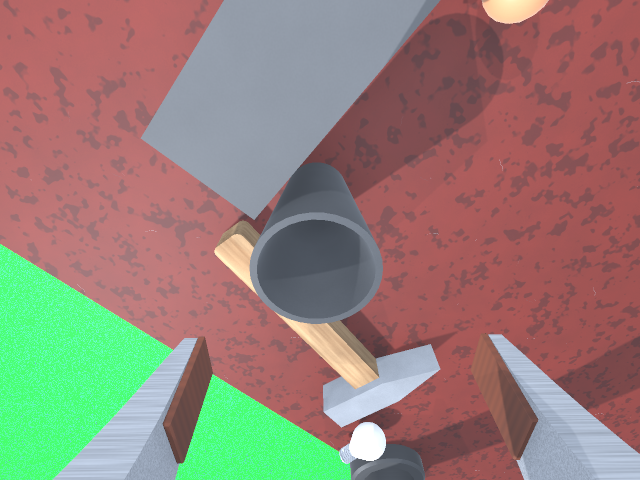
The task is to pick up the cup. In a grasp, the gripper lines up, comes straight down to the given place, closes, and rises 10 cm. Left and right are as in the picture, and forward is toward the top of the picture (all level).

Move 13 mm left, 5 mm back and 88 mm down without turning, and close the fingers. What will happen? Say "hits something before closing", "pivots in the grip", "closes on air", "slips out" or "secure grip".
secure grip

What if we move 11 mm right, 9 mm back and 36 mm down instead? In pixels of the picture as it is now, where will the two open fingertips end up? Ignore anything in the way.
[258, 305] and [462, 303]

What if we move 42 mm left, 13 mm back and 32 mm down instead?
[136, 321] and [342, 318]

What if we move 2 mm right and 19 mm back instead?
[223, 391] and [469, 388]

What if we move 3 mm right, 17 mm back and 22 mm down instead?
[237, 342] and [453, 340]

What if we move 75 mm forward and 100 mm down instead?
[242, 85] and [426, 83]

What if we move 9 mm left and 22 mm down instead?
[202, 311] and [430, 308]

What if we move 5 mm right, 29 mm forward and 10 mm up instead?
[201, 305] and [528, 301]

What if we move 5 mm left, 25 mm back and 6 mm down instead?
[209, 390] and [441, 387]
